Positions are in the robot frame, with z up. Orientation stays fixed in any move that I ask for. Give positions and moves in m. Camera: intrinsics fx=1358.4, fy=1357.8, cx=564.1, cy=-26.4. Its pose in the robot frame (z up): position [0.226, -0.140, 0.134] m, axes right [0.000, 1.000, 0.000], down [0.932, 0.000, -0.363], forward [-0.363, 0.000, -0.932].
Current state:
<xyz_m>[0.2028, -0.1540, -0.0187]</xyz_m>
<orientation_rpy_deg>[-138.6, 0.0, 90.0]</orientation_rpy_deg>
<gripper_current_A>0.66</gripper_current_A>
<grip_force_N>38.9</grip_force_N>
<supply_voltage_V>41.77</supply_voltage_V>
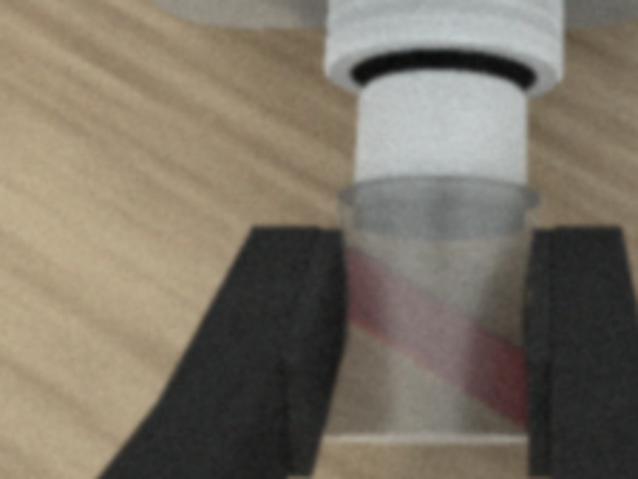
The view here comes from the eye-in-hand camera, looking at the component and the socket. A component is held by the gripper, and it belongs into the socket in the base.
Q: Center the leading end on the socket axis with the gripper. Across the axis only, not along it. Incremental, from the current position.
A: [0.0000, 0.0000, 0.0000]
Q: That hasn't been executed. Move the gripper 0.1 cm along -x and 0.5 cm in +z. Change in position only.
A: [-0.0010, 0.0000, 0.0050]
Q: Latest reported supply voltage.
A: 41.77 V
